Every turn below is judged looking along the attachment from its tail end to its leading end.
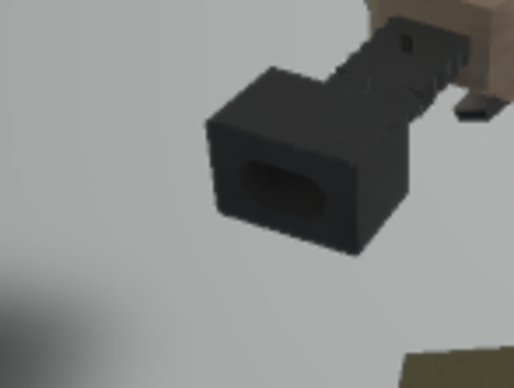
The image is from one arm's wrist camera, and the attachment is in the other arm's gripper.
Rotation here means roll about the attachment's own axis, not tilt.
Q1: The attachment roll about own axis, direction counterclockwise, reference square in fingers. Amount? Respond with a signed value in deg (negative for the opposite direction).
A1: 24.2

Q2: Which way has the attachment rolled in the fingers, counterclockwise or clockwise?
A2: Counterclockwise
